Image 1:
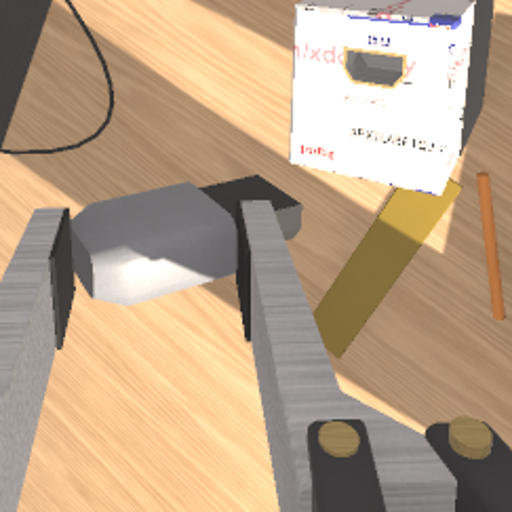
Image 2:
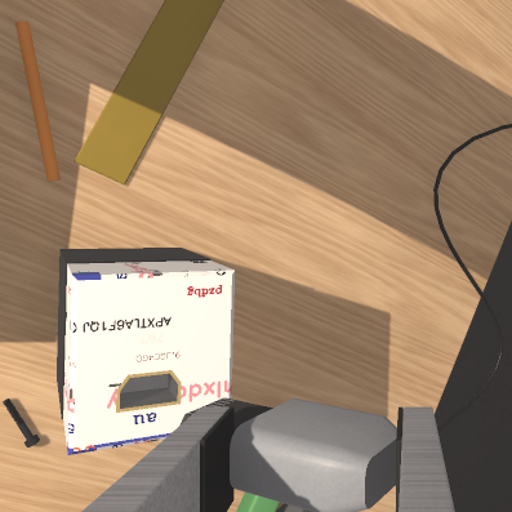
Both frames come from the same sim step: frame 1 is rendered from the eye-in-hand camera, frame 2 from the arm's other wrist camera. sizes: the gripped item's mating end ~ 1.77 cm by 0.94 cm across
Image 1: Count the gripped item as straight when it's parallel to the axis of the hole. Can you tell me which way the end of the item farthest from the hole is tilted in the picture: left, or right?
Left
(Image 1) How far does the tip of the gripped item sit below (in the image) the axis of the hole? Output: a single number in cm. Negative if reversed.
+1.3
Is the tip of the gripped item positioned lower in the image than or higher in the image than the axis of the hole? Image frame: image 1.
lower
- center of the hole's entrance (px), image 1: [373, 68]
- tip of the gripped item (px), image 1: [279, 207]
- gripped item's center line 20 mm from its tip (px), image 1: [202, 227]
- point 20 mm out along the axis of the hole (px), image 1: [355, 85]
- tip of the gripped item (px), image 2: [204, 425]
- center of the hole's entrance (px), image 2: [149, 390]
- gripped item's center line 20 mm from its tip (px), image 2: [274, 442]
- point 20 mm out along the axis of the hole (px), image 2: [159, 407]
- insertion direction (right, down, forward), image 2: [-0.52, -0.02, 0.86]
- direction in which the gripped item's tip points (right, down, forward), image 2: [-0.90, -0.03, 0.43]
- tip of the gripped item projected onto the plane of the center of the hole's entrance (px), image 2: [150, 351]
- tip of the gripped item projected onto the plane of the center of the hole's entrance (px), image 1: [371, 107]
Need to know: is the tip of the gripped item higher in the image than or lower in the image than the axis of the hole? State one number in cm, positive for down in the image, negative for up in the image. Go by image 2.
-1.3
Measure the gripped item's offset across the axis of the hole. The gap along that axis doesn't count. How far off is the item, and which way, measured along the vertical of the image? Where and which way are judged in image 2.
13 mm toward the top
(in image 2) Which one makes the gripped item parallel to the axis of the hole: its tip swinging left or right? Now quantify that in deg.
33 deg right
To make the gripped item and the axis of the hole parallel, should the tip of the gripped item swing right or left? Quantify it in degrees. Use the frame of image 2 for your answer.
33 deg right
